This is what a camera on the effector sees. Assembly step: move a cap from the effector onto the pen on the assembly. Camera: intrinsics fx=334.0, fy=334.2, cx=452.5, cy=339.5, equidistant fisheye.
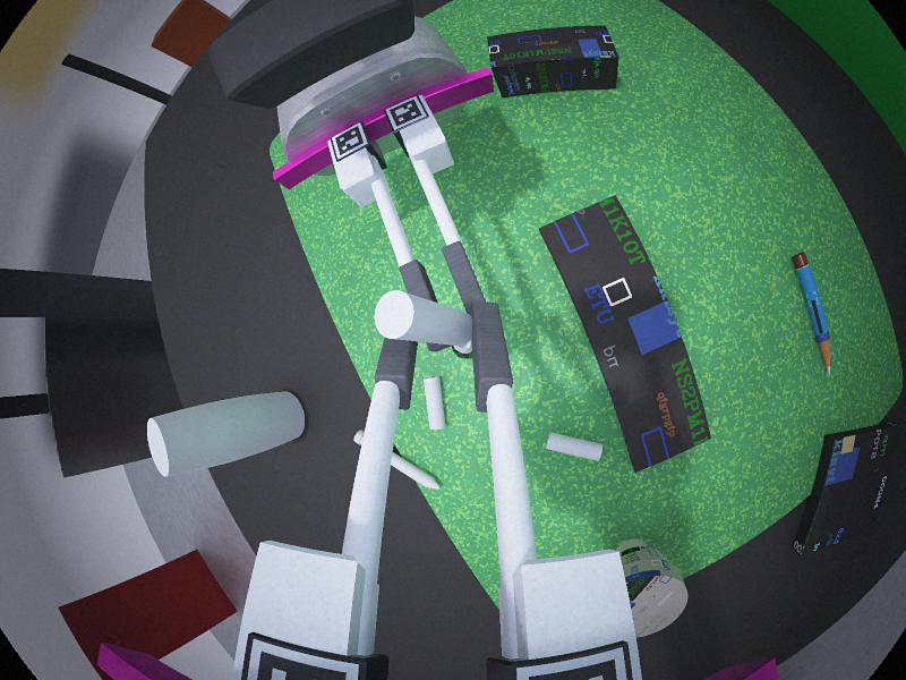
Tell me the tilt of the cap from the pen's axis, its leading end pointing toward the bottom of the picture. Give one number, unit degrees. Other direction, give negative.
-1

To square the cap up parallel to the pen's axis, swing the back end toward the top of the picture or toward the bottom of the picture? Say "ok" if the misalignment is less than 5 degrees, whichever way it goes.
ok

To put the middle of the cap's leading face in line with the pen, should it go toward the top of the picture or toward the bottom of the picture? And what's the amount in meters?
0.0041 m down

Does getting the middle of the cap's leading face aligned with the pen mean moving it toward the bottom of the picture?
yes

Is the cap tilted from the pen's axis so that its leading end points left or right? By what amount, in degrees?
15 degrees right

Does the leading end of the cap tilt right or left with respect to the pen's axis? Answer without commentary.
right

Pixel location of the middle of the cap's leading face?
x=459, y=328

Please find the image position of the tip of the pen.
x=459, y=341

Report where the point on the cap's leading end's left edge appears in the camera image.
x=444, y=329

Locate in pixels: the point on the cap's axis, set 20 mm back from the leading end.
x=428, y=321

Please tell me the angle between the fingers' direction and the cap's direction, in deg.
48

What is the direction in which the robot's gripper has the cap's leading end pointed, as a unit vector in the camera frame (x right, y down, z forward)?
[0.44, 0.06, 0.90]

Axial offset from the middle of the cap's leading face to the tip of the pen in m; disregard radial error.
Hard to tell when looking along the axis: roughly 0.0000 to 0.0070 m. A look from the side would help.

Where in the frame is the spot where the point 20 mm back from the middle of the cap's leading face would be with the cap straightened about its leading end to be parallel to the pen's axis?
x=446, y=319

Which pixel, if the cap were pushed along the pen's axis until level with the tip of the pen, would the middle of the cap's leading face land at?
x=460, y=328
